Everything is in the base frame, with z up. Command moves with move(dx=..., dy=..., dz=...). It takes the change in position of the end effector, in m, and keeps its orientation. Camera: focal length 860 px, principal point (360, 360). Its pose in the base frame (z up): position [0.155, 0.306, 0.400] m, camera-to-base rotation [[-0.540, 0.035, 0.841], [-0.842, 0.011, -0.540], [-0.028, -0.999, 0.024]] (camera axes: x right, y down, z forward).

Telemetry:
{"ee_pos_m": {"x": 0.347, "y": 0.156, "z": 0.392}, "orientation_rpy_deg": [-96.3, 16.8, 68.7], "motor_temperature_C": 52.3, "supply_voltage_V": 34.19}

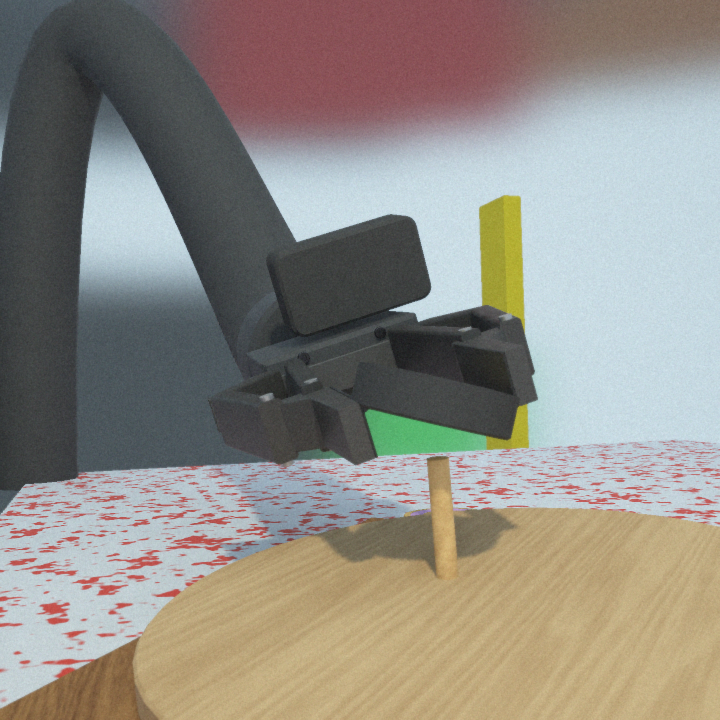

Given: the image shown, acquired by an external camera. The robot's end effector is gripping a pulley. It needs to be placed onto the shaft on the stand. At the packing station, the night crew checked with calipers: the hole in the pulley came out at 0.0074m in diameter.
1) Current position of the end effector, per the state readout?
{"x": 0.347, "y": 0.156, "z": 0.392}
